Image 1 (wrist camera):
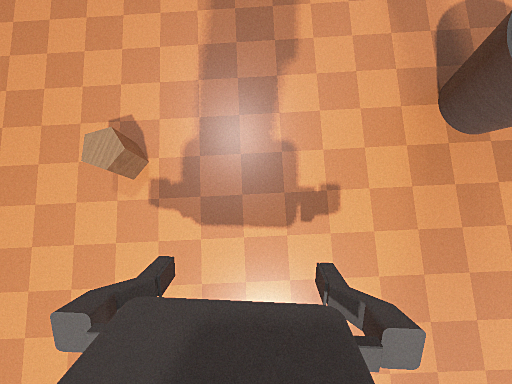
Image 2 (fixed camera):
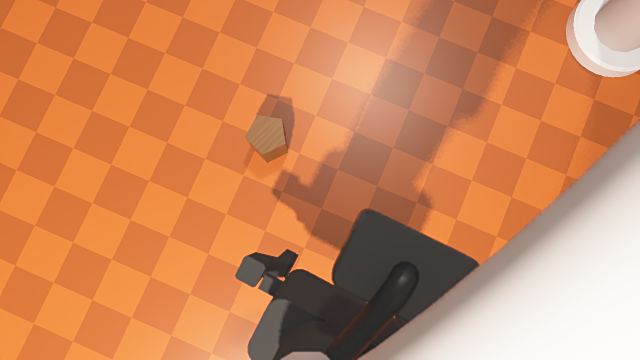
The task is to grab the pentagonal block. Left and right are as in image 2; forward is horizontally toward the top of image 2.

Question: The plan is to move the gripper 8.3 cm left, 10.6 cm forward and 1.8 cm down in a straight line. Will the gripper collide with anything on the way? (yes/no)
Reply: no
